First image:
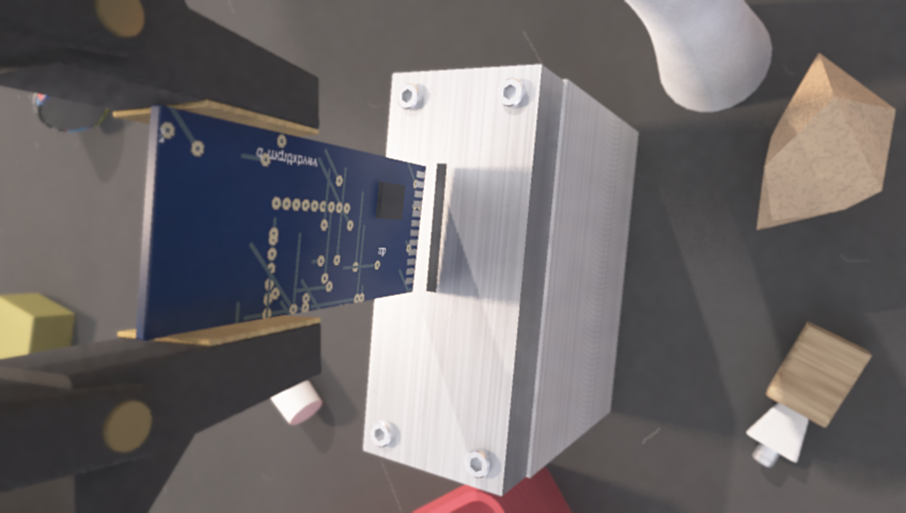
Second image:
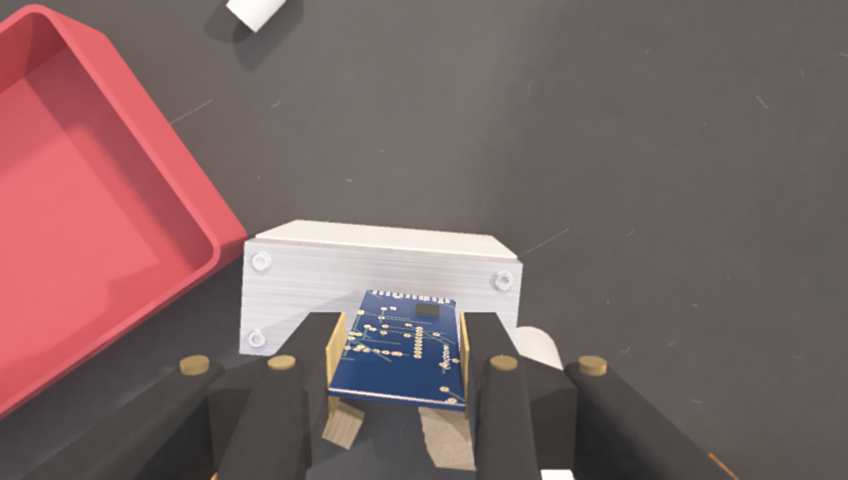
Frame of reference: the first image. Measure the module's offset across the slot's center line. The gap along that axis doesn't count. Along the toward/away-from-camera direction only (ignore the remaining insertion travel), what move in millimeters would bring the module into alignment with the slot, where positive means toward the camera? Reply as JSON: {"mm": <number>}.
{"mm": 2.5}

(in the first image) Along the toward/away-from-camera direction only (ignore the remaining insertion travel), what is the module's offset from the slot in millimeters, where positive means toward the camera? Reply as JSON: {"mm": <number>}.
{"mm": -2.5}

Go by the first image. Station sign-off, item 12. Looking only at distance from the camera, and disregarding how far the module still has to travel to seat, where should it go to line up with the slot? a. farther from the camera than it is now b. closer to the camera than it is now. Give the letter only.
b

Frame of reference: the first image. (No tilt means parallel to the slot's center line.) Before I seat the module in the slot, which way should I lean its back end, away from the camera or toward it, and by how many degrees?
Away from the camera, by 6 degrees.

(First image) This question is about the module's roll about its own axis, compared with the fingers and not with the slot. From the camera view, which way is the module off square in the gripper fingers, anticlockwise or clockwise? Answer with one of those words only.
clockwise

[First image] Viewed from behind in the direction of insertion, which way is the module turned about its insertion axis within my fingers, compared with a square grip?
Clockwise

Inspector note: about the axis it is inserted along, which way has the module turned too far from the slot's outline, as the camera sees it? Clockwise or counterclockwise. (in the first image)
clockwise

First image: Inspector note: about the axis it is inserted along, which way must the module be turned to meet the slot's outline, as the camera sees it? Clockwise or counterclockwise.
counterclockwise
